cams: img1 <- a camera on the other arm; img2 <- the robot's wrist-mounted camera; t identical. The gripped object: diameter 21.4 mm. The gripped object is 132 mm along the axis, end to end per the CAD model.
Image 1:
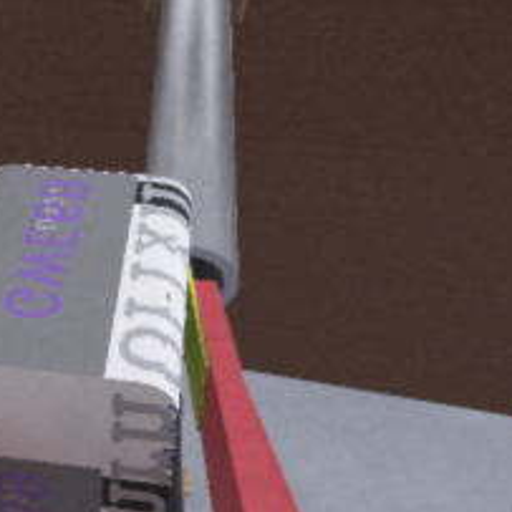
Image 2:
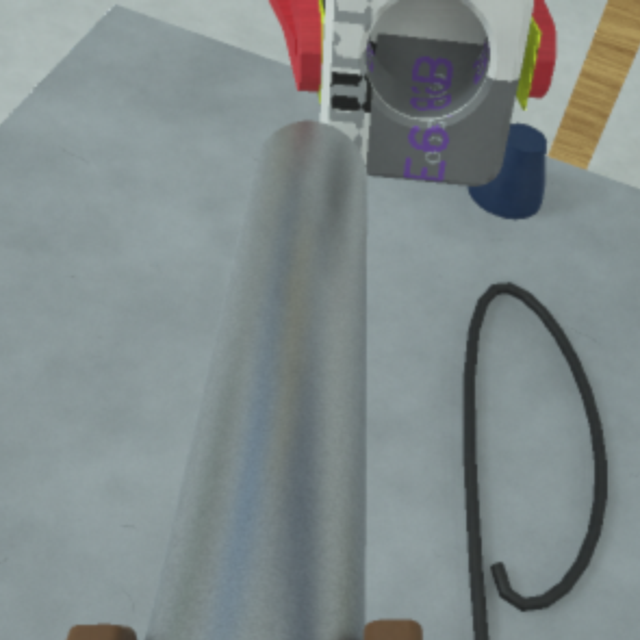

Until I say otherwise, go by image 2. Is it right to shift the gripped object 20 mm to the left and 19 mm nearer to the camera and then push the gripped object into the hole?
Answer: No. That move goes the wrong way. Swing the gripped object's back end 7 deg further from the camera, pivoting on its tip. Move the gripped object 20 mm to the right and 19 mm nearer to the camera. Then slide it straight in.

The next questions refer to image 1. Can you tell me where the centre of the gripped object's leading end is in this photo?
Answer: x=186, y=282

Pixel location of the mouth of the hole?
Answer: x=84, y=239

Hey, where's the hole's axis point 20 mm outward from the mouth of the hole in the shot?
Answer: x=98, y=180

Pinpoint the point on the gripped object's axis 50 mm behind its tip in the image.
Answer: x=191, y=136

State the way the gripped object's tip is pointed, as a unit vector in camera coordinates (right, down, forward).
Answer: [-0.12, 0.68, -0.73]

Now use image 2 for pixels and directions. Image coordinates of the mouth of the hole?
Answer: x=427, y=62

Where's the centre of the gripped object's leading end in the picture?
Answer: x=311, y=178

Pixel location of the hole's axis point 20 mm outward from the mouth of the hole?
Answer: x=427, y=112

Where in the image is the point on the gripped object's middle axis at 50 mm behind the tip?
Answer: x=296, y=308

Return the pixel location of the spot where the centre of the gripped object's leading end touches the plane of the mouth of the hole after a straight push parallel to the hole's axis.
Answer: x=316, y=146

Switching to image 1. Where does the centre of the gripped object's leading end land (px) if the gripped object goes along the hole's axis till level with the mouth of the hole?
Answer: x=183, y=322
